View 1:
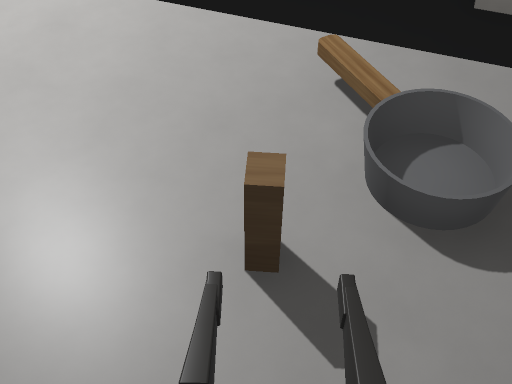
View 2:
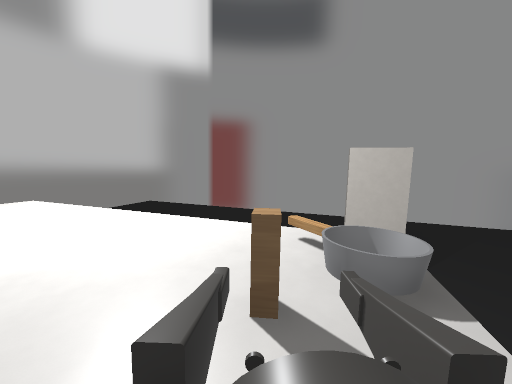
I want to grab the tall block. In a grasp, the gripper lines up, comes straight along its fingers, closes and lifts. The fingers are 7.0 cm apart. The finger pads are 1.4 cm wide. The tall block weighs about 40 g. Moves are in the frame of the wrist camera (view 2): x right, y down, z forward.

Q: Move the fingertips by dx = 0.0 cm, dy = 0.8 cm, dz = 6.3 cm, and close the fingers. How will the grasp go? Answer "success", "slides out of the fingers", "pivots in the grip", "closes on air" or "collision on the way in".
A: success

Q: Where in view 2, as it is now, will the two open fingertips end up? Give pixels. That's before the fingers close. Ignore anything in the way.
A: (237, 260) and (313, 263)

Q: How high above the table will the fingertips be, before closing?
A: 4.5 cm

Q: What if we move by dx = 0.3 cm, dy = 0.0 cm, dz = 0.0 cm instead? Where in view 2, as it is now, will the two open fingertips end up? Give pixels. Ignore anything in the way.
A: (233, 279) and (344, 283)

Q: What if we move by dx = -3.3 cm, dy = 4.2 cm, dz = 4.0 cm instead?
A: (194, 310) and (280, 313)

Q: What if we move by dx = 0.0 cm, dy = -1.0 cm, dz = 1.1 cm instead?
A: (231, 259) and (333, 262)

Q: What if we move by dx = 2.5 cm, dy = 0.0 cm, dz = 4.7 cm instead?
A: (264, 257) and (347, 260)

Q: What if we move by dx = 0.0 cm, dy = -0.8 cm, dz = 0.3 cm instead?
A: (230, 265) and (338, 268)

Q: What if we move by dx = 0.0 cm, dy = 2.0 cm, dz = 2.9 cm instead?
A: (234, 290) and (325, 293)

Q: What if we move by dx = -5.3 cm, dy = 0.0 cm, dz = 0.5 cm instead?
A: (149, 276) and (255, 279)

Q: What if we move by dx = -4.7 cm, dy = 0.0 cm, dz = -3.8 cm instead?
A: (119, 312) and (269, 317)
